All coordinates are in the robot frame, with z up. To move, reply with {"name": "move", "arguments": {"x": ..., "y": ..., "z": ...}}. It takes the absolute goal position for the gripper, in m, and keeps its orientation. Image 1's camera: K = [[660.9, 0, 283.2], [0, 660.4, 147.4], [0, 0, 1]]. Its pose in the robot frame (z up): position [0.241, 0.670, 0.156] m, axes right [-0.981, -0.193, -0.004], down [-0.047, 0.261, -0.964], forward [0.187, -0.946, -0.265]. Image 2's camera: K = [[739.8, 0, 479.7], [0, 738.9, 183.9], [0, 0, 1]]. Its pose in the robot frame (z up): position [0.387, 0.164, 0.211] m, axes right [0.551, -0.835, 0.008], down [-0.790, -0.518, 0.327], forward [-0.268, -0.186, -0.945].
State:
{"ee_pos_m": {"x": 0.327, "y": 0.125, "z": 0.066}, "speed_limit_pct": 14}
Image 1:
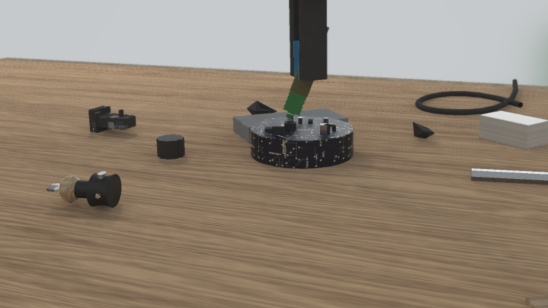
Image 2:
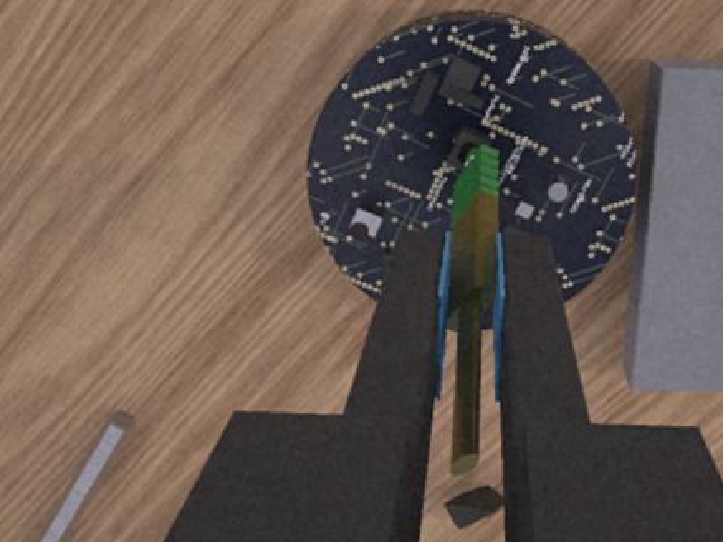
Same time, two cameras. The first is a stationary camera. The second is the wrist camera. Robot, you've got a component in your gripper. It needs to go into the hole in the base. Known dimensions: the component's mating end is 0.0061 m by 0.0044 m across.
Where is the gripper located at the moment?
{"x": 0.327, "y": 0.125, "z": 0.066}
